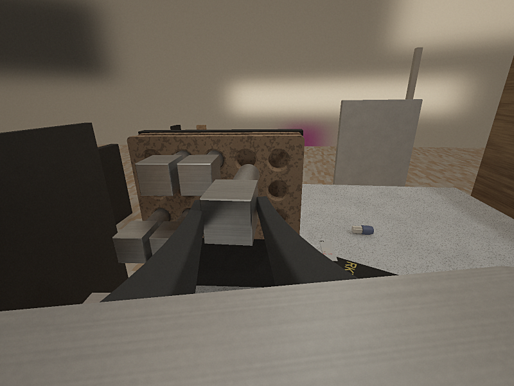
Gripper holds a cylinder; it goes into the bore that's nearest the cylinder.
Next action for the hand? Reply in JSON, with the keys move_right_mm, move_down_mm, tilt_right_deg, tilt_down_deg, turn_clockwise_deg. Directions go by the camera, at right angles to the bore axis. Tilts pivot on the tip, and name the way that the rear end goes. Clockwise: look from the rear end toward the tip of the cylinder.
{"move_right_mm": -6.4, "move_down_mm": -0.7, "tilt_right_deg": 3, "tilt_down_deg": 0, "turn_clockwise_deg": 0}
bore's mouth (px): (245, 160)
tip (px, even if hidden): (248, 174)
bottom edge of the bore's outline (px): (246, 169)
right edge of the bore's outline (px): (255, 160)
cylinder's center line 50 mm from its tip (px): (237, 199)
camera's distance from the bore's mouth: 23.0 cm
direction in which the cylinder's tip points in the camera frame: [0.10, -0.36, 0.93]

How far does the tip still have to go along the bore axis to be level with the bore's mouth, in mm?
Hard to tell when looking along the axis: probably 25 to 49 mm. A side view would settle it.
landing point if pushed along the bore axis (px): (252, 161)
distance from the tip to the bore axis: 6 mm
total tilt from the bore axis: 3°
